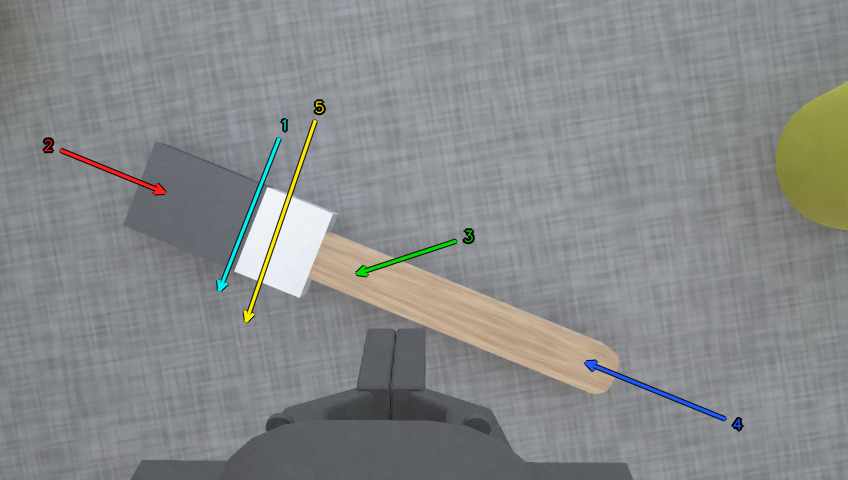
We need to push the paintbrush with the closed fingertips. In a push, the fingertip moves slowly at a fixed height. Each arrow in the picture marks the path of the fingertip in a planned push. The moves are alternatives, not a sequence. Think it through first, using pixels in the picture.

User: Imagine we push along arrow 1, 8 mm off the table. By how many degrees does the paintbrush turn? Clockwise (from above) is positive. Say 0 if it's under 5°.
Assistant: Center of mass: [344, 264]
Path: [278, 138] to [219, 289]
Looking along the push, its line passes 40 mm right of the center of mass.
Pushing on the right turns it counterclockwise.
Answer: -28

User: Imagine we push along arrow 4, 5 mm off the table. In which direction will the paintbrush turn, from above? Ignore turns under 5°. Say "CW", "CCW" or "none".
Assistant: Center of mass: [344, 264]
Path: [724, 418] to [586, 362]
The line of the push goes through the center of mass.
That leaves almost no lever to turn it.
Answer: none
